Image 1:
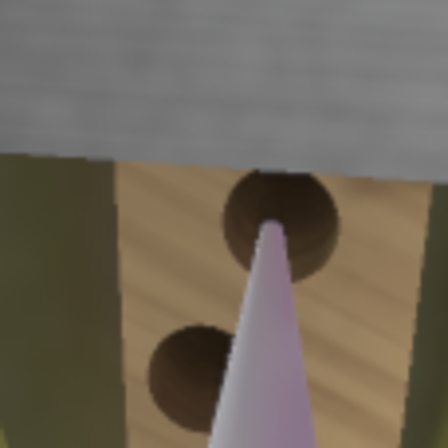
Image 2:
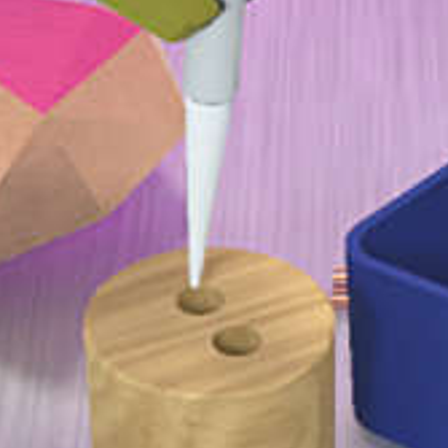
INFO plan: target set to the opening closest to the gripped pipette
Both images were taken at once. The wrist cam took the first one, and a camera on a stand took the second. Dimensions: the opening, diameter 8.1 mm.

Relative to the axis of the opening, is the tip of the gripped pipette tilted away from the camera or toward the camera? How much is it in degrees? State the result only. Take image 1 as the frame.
Toward, 4 deg

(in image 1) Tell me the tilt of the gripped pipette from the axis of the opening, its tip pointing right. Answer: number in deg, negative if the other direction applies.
-3

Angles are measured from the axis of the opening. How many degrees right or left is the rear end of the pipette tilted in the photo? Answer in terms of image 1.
3° right.

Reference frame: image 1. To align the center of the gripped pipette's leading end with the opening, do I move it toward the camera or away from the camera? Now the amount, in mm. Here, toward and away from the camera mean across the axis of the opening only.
Away, 0.5 mm
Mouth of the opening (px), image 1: [281, 224]
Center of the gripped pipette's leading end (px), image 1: [272, 232]
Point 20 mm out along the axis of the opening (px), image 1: [261, 340]
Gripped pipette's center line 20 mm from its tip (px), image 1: [266, 377]
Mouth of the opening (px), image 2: [199, 300]
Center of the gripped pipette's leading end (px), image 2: [194, 284]
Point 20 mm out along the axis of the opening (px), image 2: [196, 197]
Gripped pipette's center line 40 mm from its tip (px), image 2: [211, 73]
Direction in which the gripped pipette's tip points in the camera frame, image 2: [-0.13, 0.73, 0.67]
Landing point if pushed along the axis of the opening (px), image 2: [195, 300]
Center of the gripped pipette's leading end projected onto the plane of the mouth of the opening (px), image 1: [275, 215]
